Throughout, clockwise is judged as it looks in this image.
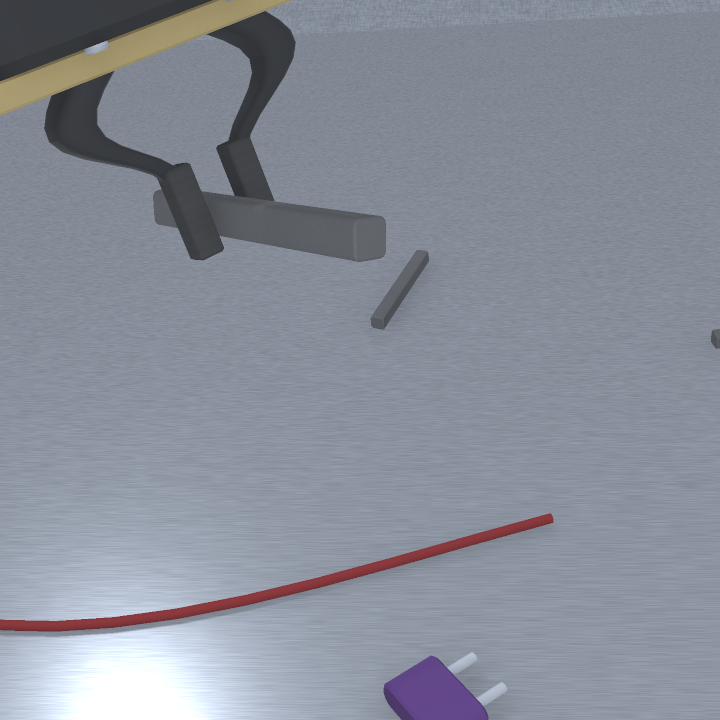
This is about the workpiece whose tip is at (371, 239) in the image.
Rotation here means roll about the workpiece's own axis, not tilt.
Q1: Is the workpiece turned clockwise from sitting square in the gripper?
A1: Yes
